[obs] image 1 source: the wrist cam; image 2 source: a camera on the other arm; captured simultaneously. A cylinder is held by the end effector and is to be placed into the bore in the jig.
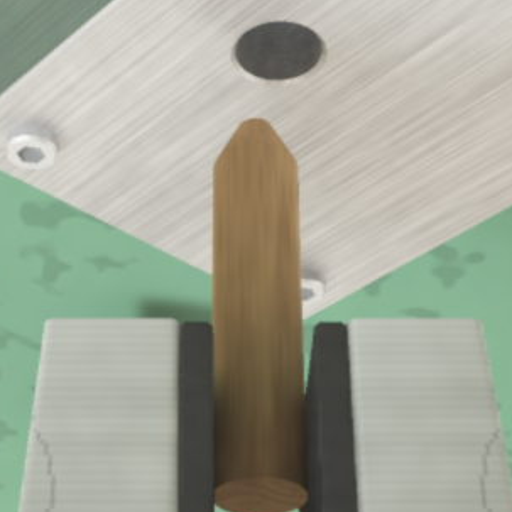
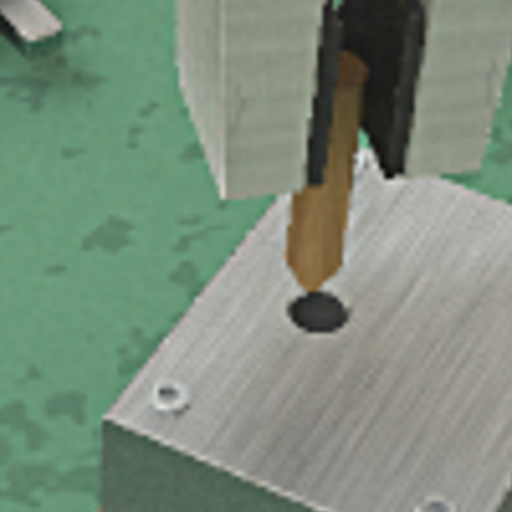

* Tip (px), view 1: (254, 128)
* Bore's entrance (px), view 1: (278, 54)
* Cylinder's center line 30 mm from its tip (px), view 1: (259, 467)
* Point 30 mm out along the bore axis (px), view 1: (289, 375)
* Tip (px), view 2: (310, 283)
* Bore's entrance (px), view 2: (318, 310)
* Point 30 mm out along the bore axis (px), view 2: (343, 118)
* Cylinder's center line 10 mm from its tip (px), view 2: (318, 221)
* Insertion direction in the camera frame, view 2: [-0.10, 0.68, 0.73]
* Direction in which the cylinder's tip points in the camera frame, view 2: [-0.10, 0.67, 0.74]
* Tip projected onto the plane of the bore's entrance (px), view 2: (306, 321)
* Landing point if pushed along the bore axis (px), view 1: (253, 67)

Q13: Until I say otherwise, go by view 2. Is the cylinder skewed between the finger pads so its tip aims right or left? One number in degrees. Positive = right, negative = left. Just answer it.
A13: 0.4

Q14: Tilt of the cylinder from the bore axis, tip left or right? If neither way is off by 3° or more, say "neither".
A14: neither

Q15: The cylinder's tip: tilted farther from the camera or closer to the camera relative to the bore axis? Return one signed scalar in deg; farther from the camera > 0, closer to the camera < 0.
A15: 1.0

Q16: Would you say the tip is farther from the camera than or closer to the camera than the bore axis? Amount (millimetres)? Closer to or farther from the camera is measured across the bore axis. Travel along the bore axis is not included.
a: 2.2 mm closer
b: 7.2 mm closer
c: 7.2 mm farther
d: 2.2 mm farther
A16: a

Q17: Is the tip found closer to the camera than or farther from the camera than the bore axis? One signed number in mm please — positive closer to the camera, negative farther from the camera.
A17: 2.2

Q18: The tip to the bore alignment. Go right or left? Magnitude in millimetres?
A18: Right, 1.3 mm

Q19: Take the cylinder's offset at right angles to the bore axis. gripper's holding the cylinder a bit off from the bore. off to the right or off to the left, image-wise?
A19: to the left
